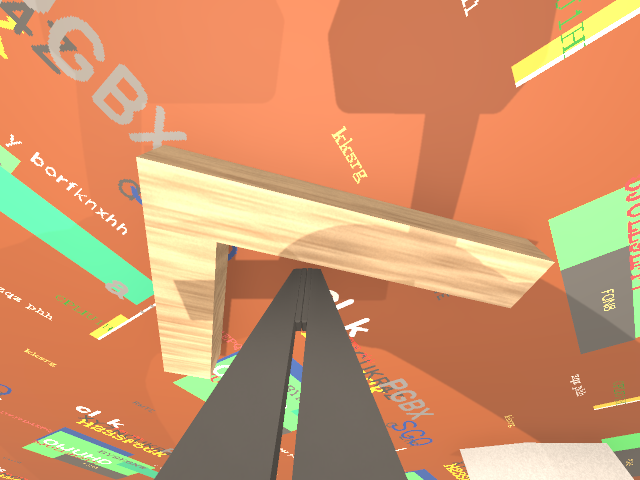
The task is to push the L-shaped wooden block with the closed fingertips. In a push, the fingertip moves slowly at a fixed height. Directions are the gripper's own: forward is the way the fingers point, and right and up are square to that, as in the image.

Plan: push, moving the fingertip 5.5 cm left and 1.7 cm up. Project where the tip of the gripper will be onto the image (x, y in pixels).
[172, 239]

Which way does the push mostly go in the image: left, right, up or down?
left

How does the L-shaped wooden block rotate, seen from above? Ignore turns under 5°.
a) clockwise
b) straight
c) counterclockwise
b
